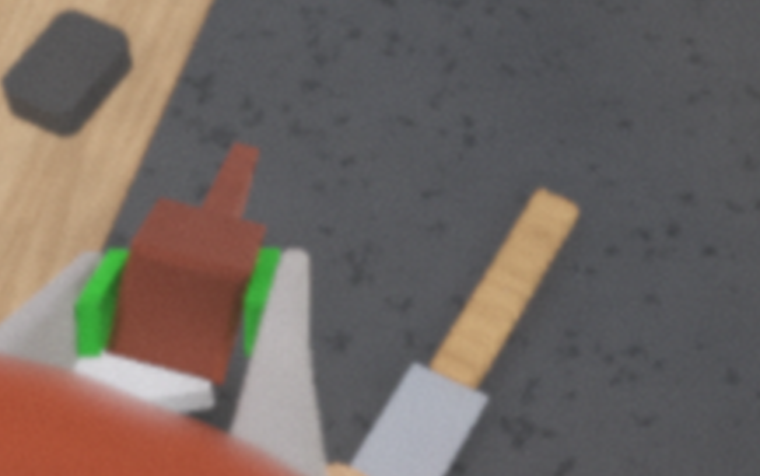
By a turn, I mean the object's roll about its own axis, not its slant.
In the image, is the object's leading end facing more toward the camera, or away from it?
Away
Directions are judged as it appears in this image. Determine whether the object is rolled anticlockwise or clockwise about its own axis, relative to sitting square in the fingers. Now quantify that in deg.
16 degrees clockwise
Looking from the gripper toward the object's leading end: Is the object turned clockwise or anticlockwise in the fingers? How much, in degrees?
16 degrees clockwise
